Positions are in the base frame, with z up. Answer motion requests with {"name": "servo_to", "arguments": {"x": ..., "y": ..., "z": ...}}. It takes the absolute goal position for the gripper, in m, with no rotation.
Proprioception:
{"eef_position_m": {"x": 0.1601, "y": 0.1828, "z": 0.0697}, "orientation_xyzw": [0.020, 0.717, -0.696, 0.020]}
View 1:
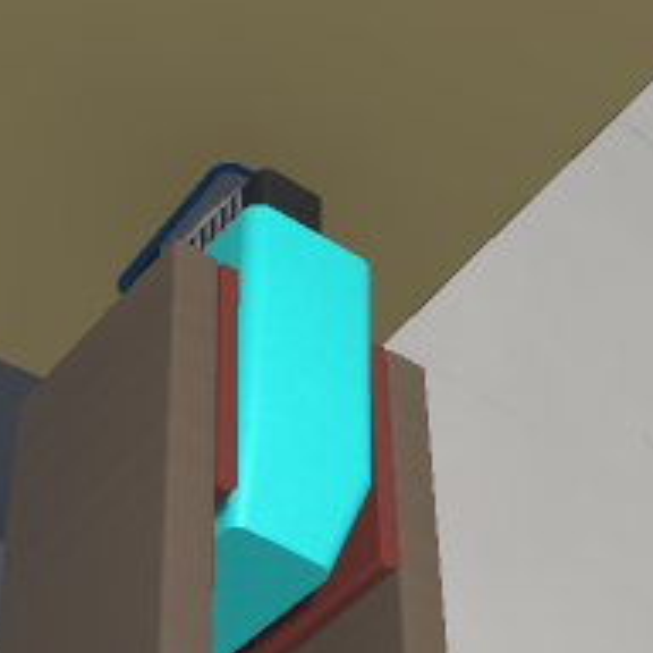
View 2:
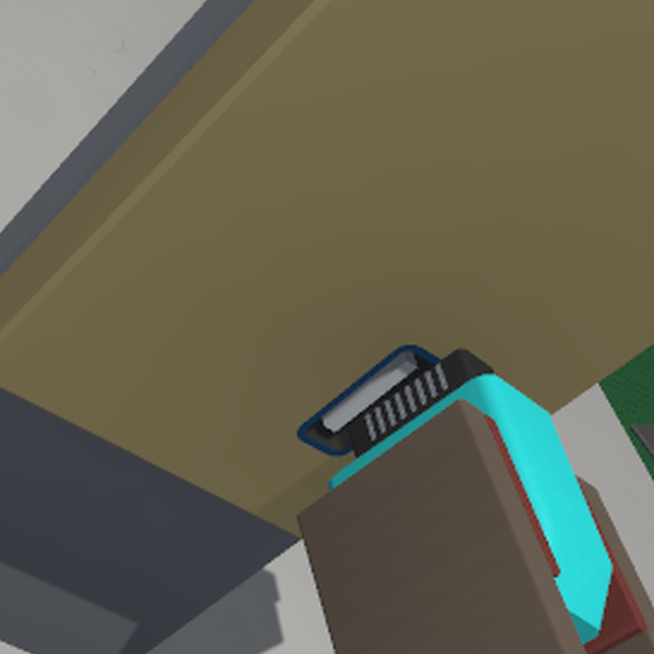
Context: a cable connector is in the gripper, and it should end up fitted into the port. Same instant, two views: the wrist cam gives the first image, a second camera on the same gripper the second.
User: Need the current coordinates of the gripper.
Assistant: {"x": 0.1601, "y": 0.1828, "z": 0.0697}
